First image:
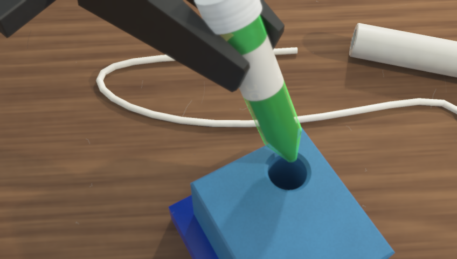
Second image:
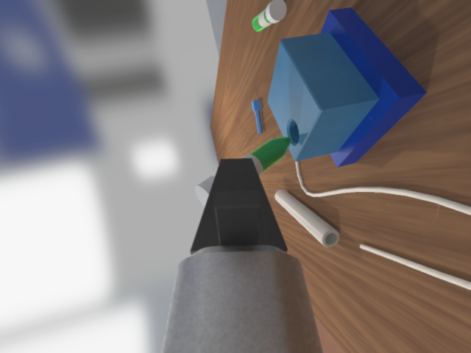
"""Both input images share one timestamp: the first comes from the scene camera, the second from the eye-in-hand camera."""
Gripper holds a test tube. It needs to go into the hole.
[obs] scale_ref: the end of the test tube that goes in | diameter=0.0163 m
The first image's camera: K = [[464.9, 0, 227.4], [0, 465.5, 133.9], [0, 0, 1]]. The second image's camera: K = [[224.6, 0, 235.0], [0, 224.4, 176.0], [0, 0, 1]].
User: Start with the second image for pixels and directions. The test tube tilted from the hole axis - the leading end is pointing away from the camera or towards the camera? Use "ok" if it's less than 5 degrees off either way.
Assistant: away

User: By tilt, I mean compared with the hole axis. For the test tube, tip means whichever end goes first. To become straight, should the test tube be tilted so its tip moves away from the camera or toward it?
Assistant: It should be tilted so its tip moves toward the camera.

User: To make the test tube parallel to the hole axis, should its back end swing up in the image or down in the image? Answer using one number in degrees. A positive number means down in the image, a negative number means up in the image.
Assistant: -17

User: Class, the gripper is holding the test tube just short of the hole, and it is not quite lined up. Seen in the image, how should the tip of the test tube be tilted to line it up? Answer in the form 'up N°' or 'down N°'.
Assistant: down 17°

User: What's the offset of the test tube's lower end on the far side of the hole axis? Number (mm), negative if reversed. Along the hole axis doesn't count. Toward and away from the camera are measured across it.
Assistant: 1.5

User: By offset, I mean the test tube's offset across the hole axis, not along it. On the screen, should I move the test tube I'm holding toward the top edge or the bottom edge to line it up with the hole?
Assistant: top

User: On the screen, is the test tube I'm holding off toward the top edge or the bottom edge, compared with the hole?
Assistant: bottom
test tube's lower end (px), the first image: (292, 158)
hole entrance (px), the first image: (287, 170)
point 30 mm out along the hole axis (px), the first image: (298, 135)
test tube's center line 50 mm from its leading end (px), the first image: (253, 64)
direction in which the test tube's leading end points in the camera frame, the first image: [0.36, 0.71, 0.61]
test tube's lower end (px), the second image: (289, 139)
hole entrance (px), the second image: (292, 132)
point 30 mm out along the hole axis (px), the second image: (254, 140)
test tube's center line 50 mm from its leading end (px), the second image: (242, 173)
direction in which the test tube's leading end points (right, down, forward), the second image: [0.71, -0.51, 0.48]
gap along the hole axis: 2.8 mm
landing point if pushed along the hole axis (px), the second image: (292, 138)
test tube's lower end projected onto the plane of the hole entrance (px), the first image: (291, 161)

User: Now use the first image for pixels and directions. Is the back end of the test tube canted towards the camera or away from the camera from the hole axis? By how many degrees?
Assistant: away, 11 degrees

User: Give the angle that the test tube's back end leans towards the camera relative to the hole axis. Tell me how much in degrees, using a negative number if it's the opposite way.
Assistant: -11
